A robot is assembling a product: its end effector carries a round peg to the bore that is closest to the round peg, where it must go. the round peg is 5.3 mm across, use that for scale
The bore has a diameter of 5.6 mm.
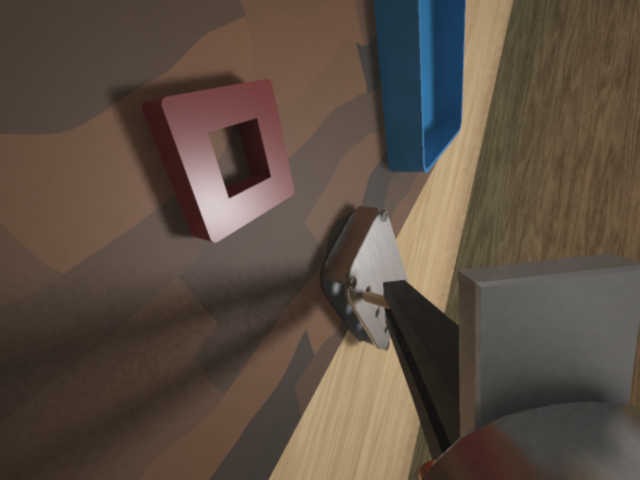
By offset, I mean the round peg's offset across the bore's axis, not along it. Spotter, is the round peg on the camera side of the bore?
Yes
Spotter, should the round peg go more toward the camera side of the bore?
No
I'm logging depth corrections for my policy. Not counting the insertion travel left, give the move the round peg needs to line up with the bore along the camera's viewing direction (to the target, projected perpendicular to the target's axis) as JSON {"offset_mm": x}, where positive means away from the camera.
{"offset_mm": 5.2}
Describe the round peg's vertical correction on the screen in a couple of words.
Move it up
